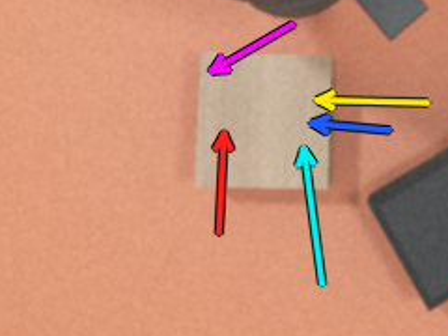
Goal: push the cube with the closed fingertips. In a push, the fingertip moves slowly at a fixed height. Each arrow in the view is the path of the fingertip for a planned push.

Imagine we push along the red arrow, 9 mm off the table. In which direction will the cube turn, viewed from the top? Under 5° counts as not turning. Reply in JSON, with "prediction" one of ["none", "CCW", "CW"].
{"prediction": "CW"}
